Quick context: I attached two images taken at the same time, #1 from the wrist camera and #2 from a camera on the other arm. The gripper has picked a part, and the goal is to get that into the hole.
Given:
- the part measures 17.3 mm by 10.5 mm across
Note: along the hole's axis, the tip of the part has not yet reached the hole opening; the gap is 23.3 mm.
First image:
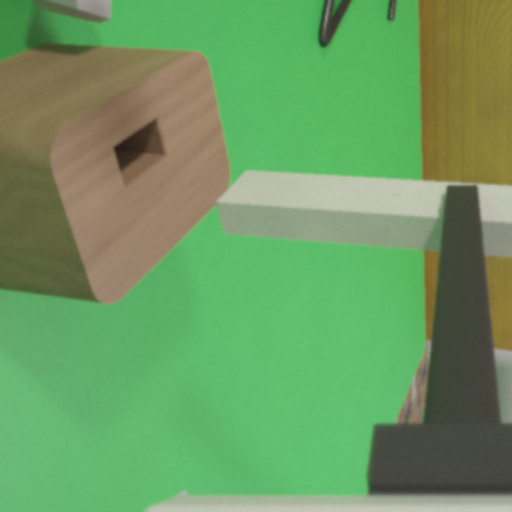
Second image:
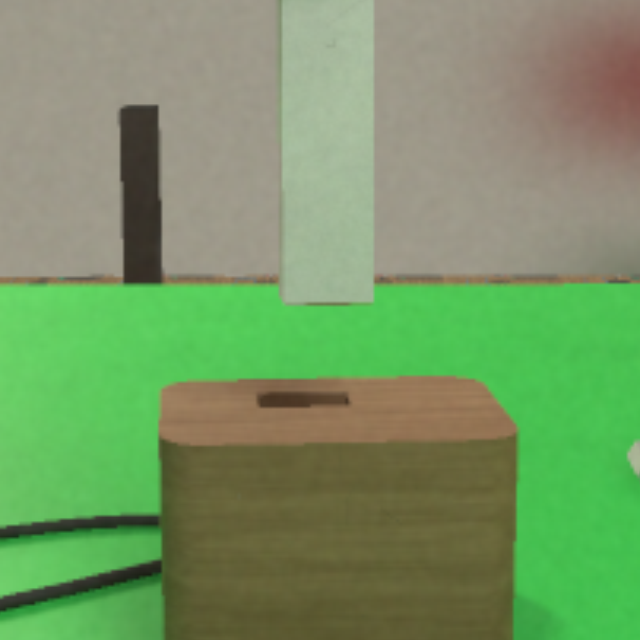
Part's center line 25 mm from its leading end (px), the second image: [325, 172]
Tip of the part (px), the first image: [233, 201]
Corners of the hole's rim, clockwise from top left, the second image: [257, 393], [346, 391], [351, 405], [260, 407]
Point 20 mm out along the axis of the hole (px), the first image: [207, 157]
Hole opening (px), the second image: [303, 399]
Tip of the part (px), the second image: [325, 301]
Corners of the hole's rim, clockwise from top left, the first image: [114, 147], [157, 118], [166, 155], [126, 186]

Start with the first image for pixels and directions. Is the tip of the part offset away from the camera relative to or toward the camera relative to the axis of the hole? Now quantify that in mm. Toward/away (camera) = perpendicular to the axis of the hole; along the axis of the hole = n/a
11.0 mm away

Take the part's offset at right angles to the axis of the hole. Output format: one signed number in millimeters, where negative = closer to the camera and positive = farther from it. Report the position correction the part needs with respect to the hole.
-11.0
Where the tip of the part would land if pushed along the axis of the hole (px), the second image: [325, 417]
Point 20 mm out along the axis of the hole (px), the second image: [303, 303]
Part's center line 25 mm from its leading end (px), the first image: [315, 206]
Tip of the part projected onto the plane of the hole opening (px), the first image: [161, 194]
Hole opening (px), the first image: [142, 151]
